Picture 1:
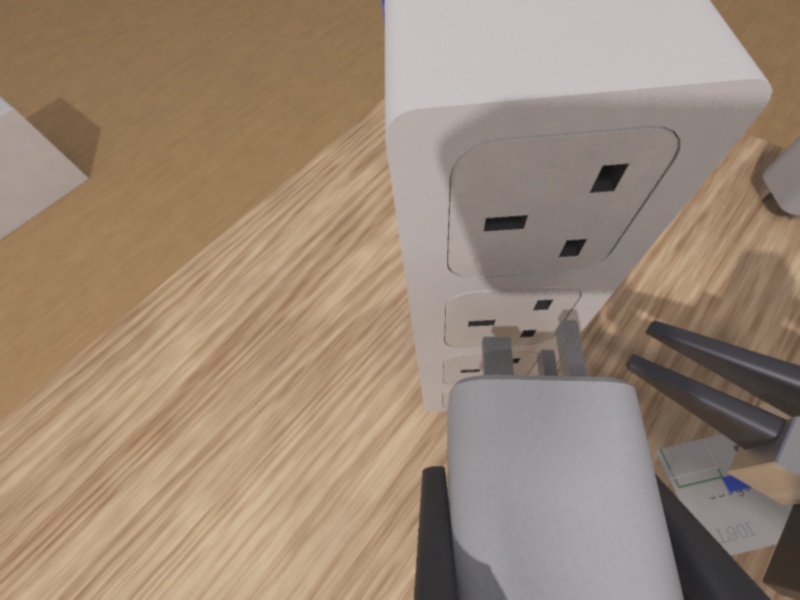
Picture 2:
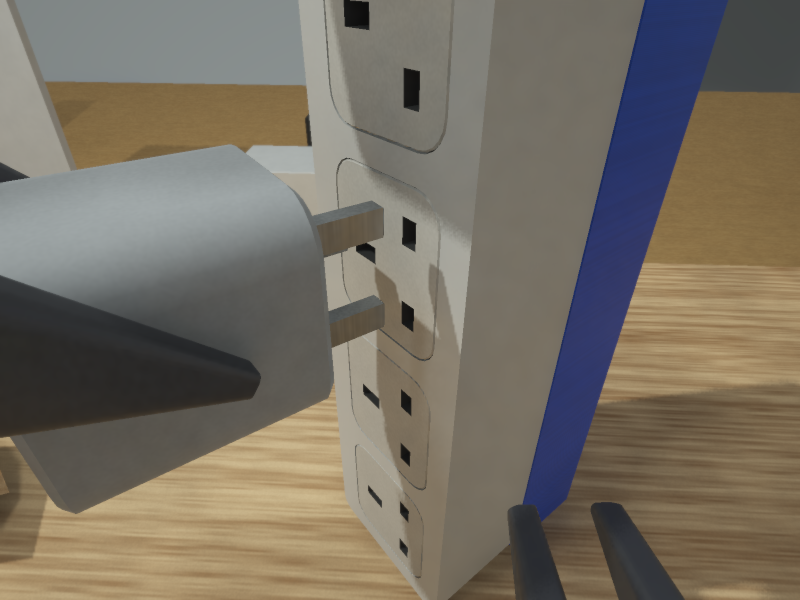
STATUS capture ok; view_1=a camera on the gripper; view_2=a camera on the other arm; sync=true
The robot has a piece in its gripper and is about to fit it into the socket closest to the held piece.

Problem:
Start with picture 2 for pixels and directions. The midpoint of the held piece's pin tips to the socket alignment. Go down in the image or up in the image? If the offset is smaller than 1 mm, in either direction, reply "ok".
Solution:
down

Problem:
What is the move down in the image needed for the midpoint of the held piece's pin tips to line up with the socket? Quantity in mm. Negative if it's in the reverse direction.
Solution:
4.9

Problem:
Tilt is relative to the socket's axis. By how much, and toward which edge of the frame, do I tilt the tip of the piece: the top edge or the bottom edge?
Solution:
2° toward the top edge

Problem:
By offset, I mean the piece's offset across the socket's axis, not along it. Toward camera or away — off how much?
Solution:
6.2 mm toward the camera.

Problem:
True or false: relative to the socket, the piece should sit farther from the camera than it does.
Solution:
True

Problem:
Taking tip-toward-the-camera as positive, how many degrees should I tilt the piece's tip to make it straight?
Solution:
-3 degrees

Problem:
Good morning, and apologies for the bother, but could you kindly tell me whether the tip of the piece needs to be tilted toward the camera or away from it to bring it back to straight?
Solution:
Away

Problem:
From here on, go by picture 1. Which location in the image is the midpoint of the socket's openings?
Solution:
(505, 322)

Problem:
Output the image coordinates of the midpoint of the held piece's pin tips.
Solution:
(521, 338)

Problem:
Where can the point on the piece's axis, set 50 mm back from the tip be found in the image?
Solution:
(541, 535)

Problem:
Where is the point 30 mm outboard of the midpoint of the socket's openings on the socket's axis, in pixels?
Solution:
(520, 416)

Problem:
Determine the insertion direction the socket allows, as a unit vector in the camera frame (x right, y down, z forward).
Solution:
[-0.02, -0.89, 0.46]

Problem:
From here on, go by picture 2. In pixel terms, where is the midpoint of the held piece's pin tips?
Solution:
(356, 248)

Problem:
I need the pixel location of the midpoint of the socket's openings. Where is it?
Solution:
(383, 261)

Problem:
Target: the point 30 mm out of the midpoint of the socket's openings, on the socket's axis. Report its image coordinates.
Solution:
(268, 305)

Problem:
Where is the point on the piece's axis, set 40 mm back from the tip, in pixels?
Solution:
(166, 307)

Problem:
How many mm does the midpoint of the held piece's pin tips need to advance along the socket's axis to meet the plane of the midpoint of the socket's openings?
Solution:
9.0 mm

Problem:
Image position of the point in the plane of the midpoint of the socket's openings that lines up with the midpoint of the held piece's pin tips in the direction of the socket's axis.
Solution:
(389, 237)

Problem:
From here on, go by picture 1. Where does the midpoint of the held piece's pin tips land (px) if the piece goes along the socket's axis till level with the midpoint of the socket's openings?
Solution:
(516, 311)

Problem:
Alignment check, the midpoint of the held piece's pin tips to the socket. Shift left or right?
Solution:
left

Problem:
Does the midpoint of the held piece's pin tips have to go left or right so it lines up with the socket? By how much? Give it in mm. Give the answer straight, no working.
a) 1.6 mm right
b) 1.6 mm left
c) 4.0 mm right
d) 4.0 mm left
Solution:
d

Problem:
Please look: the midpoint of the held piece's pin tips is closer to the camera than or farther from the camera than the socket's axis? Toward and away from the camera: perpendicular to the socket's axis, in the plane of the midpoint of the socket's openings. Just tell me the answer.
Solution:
closer

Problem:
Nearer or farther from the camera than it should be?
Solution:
nearer
